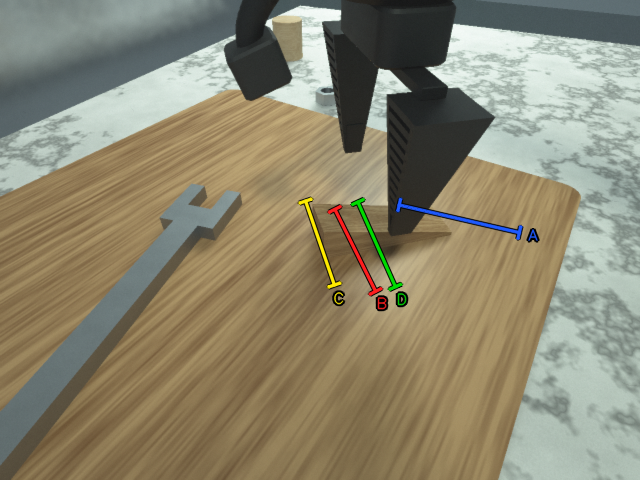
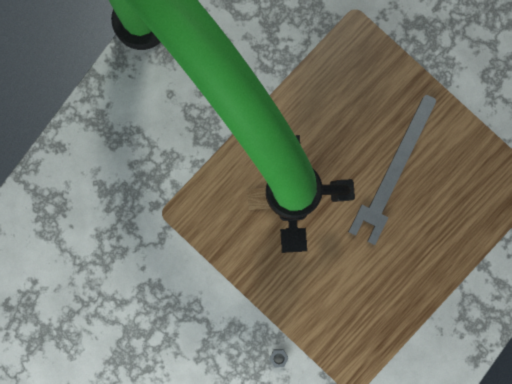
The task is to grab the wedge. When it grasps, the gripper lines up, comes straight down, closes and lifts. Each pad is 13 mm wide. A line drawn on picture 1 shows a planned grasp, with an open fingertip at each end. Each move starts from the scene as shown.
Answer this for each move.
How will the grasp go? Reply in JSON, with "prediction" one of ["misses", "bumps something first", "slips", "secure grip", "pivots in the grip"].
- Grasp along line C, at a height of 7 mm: {"prediction": "secure grip"}
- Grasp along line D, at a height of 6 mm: {"prediction": "secure grip"}
